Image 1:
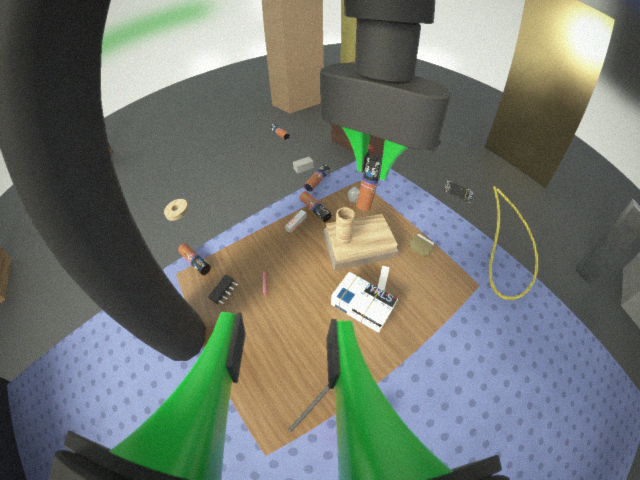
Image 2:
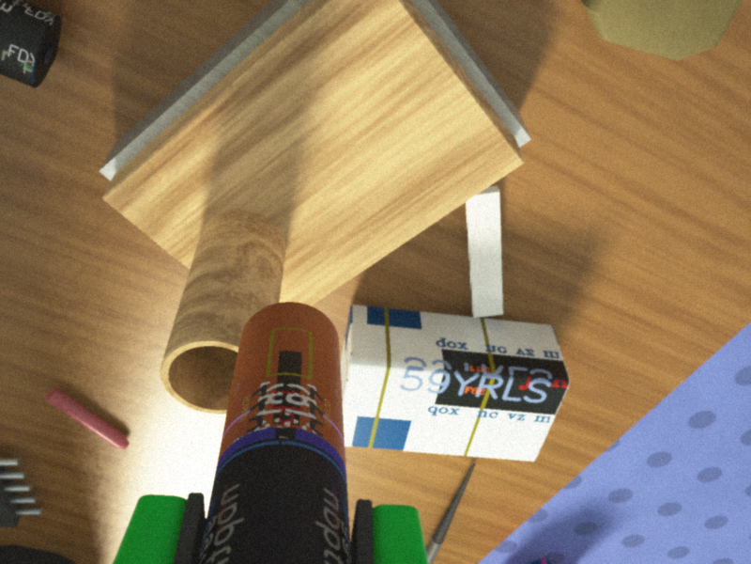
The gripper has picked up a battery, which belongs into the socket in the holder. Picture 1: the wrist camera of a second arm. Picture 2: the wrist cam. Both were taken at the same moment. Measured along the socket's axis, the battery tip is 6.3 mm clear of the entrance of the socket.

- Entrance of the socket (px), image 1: (345, 213)
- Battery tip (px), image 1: (363, 206)
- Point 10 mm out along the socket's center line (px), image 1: (346, 207)
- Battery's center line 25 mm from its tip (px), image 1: (368, 189)
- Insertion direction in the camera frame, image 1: [0.02, 0.63, 0.78]
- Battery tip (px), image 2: (290, 344)
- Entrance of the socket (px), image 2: (214, 379)
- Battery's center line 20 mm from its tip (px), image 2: (285, 408)
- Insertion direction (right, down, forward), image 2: [-0.03, -0.61, 0.79]
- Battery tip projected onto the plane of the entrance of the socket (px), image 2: (292, 322)
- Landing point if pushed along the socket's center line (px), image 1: (363, 210)
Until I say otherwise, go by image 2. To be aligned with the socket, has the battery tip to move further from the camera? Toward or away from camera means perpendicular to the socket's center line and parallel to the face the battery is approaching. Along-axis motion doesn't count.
Yes
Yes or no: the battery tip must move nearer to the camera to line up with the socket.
No
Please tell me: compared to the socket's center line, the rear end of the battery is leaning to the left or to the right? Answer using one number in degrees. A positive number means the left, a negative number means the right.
0
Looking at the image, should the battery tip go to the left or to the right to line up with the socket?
Left
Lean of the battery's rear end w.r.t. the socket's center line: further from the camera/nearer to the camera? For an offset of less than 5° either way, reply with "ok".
Nearer
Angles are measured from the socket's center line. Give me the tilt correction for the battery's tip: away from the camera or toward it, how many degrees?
Toward the camera, 12°
